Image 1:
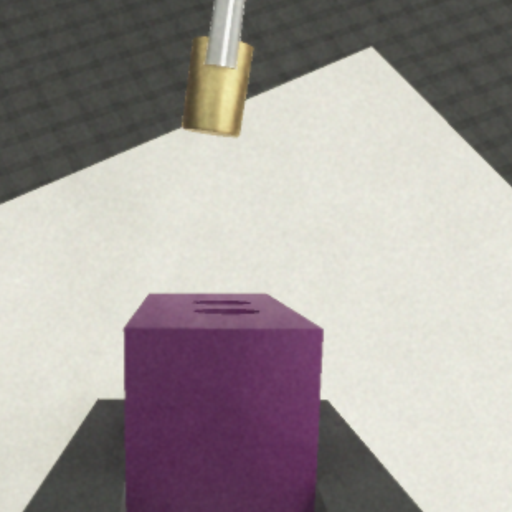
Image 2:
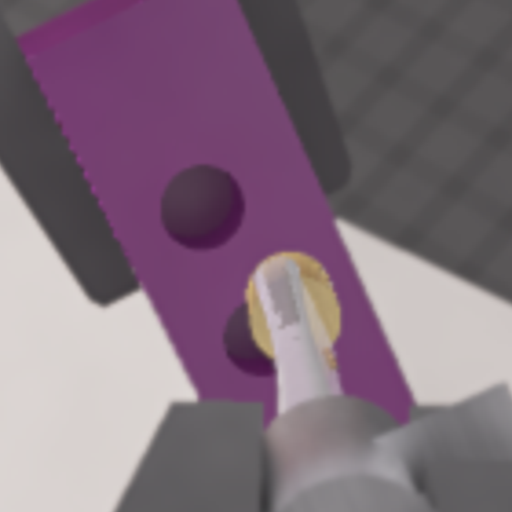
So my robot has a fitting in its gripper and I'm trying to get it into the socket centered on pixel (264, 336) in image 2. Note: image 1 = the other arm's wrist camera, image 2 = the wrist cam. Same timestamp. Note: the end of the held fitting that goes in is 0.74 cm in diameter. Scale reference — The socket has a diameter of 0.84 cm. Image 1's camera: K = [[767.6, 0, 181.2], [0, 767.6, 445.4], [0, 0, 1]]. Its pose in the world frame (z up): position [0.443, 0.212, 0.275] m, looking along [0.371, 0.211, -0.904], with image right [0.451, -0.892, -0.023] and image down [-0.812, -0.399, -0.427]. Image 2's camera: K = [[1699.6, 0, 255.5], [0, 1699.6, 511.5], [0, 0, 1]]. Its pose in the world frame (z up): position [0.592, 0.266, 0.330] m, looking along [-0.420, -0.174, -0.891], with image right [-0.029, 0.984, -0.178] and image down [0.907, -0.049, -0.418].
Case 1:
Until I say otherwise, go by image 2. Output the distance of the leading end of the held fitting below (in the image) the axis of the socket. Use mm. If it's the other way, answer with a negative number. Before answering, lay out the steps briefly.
Tip at [289, 293], socket at [264, 336]
Gap along the axis ≈ 21.5 mm
Pushed straight in, it lands at [244, 244]
Its miss has a component of 93.1 px toward the top of the picture
Scale that way ≈ 9.83 px/mm
Offset = 93.1 / 9.83 = 9.5 mm
=> -9.5
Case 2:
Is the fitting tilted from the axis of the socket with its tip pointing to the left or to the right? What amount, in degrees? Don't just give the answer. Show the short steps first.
Tip at [289, 293]
50 mm back along its center line: [334, 478]
If it were straight, that would be at [459, 479]
The difference has a component of 122.7 px to the left
At about 16.19 px/mm, that's 122.7 / 16.19 = 7.6 mm
Its tail end leans asin(7.6 / 50) = 9° that way, so its tip points to the right
=> Right, 9°
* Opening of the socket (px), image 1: [221, 302]
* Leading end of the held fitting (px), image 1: [210, 133]
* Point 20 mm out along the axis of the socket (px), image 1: [224, 154]
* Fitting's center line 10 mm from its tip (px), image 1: [223, 44]
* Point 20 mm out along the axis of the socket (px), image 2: [306, 391]
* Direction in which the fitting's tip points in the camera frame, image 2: [-0.04, -0.34, 0.94]
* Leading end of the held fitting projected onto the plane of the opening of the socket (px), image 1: [208, 307]
